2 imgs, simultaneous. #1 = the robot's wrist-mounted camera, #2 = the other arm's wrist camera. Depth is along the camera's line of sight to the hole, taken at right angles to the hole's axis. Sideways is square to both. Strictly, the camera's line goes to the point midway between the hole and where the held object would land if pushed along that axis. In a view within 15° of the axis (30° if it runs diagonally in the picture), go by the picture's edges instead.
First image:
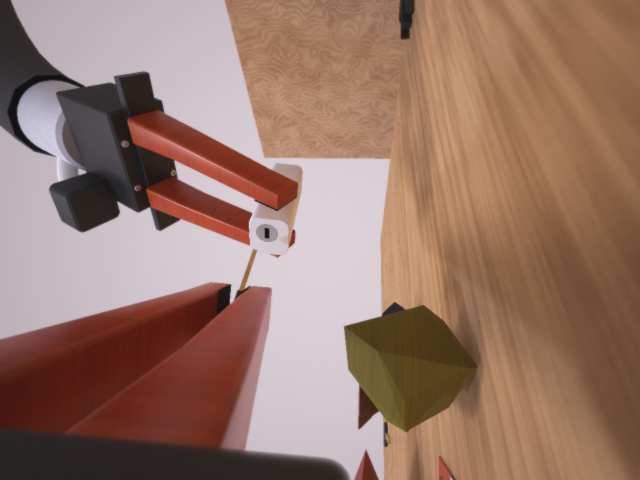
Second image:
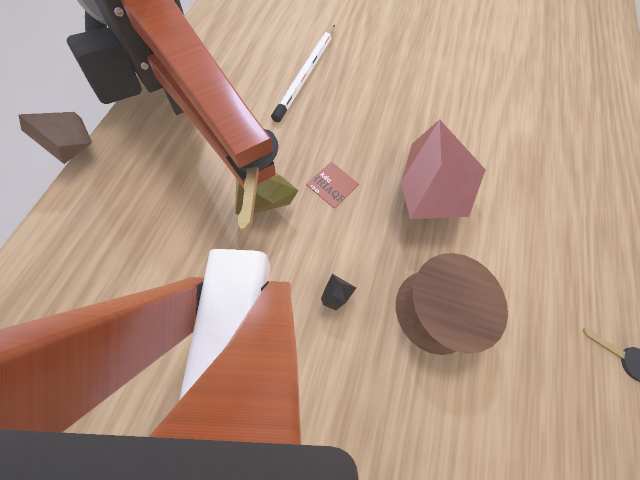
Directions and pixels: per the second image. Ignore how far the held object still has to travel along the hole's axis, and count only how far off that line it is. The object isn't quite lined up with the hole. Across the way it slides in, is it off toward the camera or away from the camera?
toward
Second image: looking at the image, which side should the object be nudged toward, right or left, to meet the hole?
left
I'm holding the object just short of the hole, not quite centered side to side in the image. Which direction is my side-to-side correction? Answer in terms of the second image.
Leftward.
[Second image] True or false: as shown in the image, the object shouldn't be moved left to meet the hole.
False
